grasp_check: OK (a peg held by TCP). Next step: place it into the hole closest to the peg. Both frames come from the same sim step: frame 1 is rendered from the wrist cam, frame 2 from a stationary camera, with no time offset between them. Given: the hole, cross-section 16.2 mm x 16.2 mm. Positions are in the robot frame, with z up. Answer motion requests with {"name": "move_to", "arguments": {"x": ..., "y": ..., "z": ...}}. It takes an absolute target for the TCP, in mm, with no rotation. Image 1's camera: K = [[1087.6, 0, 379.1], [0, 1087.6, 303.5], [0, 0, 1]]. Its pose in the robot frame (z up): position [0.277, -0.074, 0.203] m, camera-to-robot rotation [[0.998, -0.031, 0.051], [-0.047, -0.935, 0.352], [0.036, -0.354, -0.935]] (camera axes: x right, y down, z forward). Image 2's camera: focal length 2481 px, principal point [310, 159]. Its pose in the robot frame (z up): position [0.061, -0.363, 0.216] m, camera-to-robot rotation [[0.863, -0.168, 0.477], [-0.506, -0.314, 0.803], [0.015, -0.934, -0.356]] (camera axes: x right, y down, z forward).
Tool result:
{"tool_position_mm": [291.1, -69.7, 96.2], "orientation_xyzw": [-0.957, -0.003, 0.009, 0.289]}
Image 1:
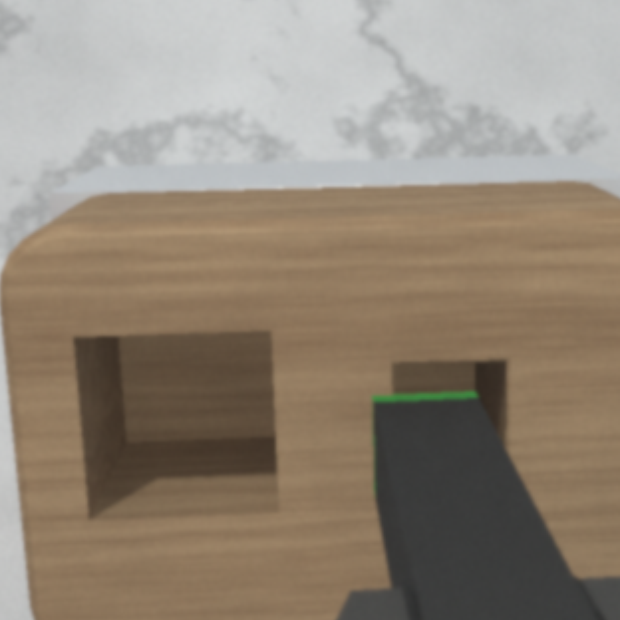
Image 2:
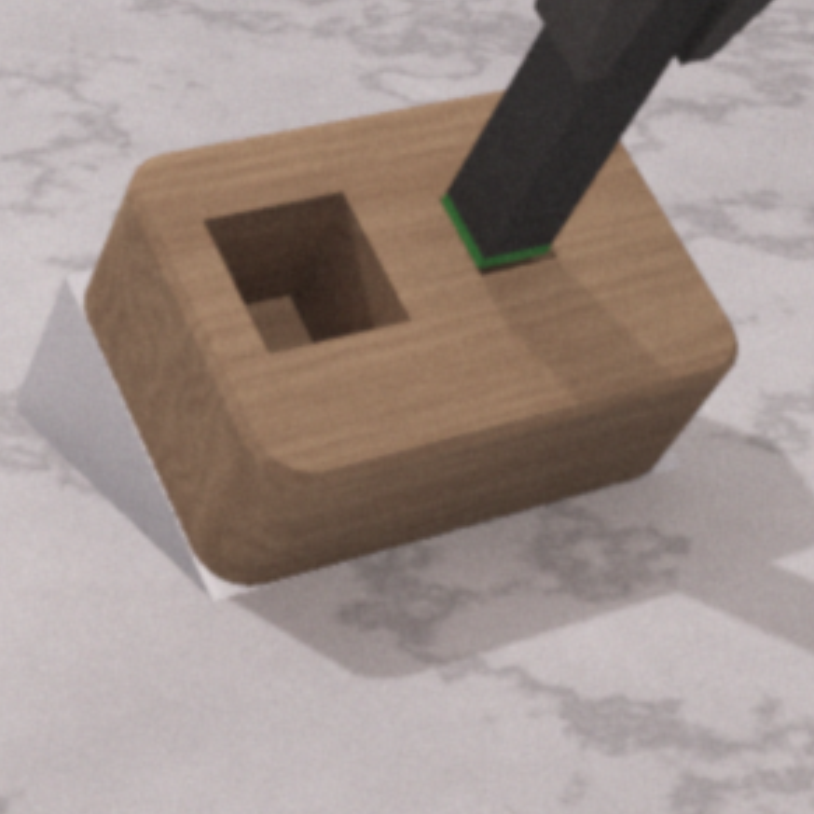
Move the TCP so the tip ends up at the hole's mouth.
{"name": "move_to", "arguments": {"x": 295.5, "y": -65.9, "z": 94.3}}

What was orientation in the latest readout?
[-0.957, -0.003, 0.009, 0.289]
